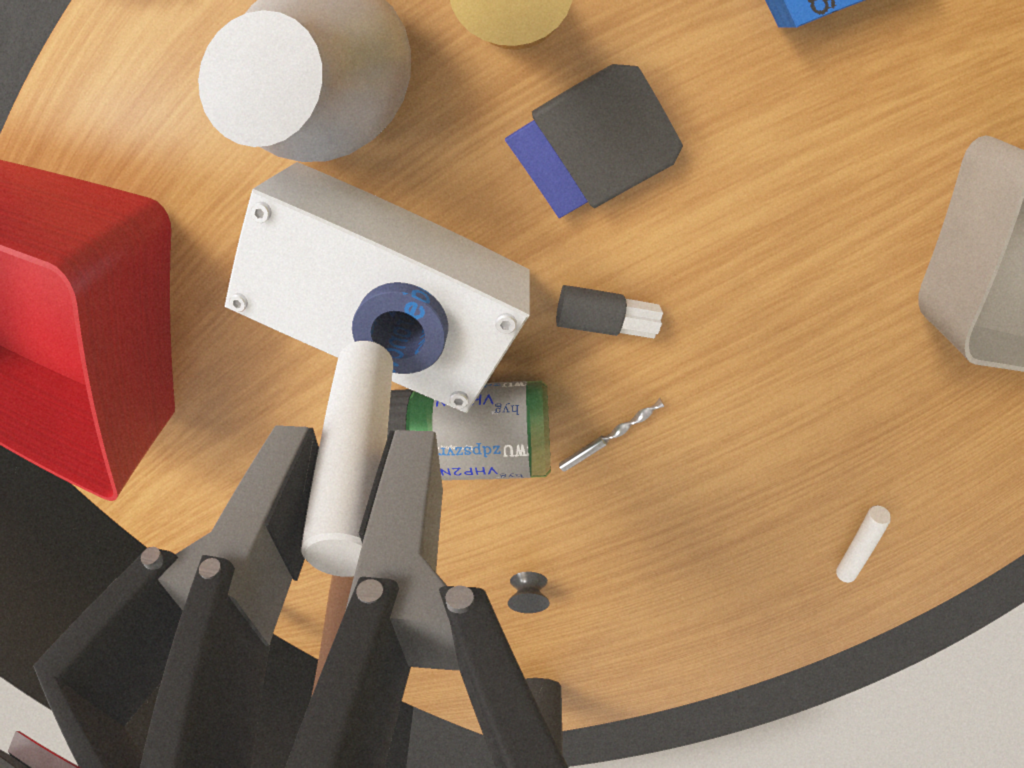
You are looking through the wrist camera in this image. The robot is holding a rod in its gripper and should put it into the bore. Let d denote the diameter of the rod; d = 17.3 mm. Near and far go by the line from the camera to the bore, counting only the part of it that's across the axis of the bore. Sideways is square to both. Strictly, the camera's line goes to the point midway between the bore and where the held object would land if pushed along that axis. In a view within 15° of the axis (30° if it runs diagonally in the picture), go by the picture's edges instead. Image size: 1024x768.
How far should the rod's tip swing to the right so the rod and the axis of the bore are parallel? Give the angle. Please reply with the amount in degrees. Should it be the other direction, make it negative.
9
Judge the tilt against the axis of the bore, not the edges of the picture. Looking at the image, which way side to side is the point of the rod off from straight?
Left
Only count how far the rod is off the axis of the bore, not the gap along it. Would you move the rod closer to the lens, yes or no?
Yes
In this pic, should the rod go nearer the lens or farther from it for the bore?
Nearer
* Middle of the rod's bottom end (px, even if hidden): [365, 362]
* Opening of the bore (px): [397, 335]
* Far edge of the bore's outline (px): [388, 356]
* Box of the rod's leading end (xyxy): [341, 341, 390, 381]
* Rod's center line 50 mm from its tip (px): [347, 488]
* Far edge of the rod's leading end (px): [358, 380]
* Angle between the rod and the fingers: 10 degrees
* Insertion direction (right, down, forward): [0.02, -0.60, 0.80]
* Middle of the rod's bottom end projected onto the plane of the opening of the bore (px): [371, 348]
